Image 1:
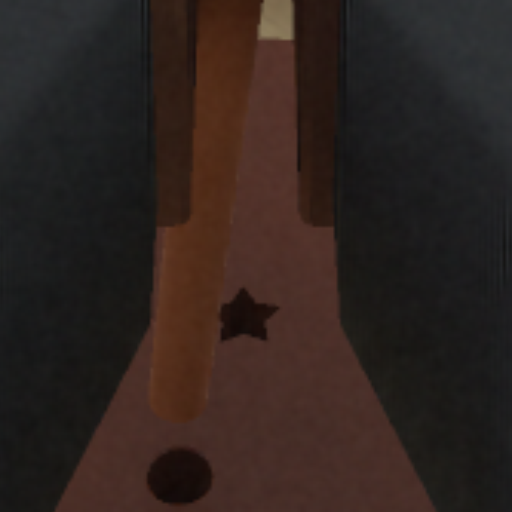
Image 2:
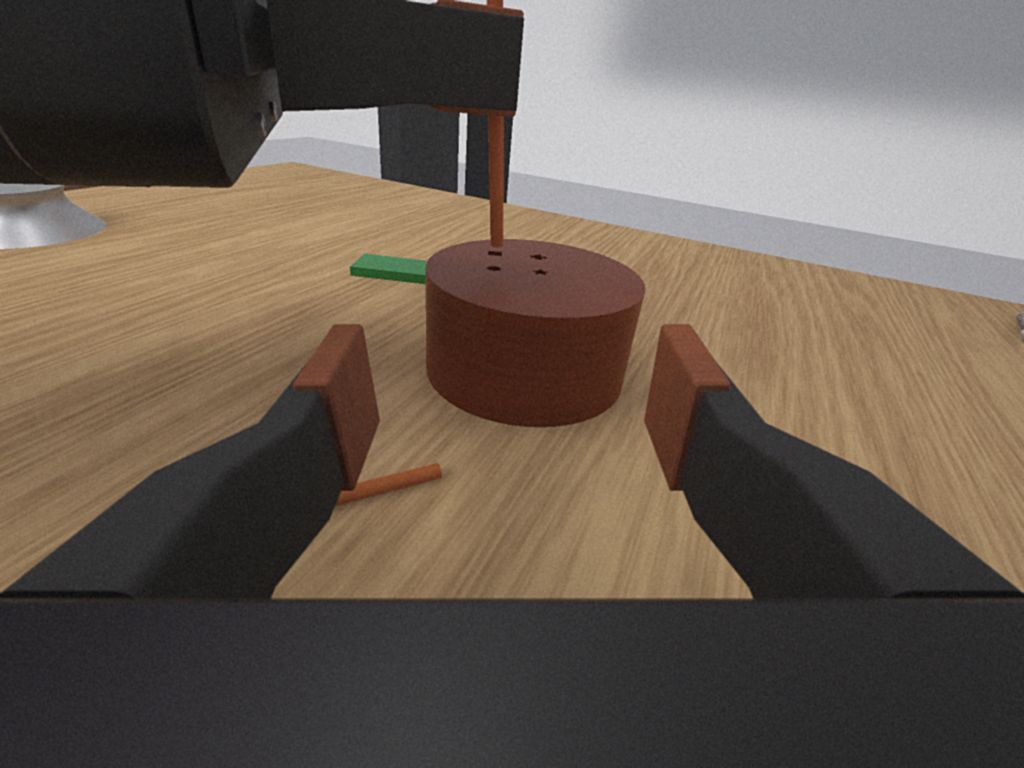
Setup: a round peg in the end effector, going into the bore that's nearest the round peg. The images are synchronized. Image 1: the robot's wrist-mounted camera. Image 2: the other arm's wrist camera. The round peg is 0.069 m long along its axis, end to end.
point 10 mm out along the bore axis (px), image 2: [495, 239]
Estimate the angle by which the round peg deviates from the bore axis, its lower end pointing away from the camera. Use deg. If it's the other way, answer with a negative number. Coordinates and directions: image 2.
7
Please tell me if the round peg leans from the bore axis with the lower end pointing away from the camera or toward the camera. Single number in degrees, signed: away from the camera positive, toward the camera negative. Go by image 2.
7
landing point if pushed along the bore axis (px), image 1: [180, 469]
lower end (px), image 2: [496, 244]
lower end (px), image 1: [177, 396]
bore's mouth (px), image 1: [179, 475]
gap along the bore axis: 0.8 cm
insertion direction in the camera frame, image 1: [0.00, 0.84, 0.54]
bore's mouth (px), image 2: [493, 268]
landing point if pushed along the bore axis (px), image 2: [495, 268]
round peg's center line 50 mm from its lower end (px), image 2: [495, 73]
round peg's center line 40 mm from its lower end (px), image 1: [224, 10]
